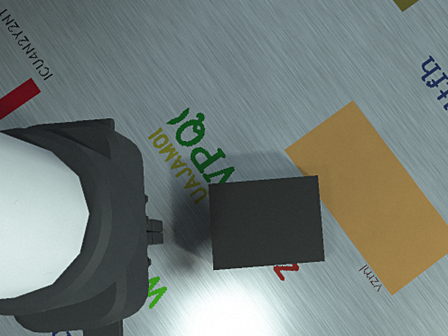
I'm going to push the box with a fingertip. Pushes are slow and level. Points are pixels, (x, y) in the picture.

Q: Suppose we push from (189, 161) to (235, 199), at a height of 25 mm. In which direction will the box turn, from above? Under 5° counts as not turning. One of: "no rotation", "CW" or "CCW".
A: CCW
